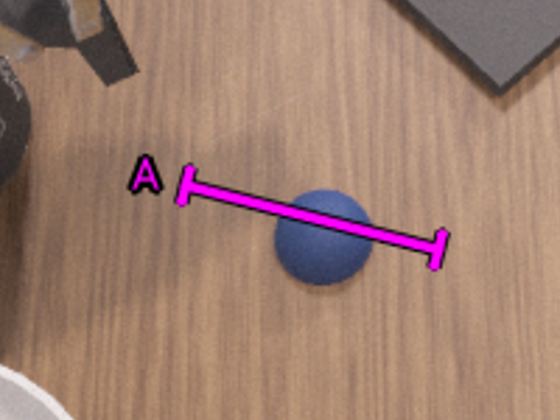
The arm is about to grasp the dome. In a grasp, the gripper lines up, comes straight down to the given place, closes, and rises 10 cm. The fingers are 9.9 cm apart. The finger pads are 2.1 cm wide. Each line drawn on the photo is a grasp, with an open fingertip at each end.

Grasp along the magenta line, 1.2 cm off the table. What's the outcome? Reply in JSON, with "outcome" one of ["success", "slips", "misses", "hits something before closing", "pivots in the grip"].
{"outcome": "slips"}
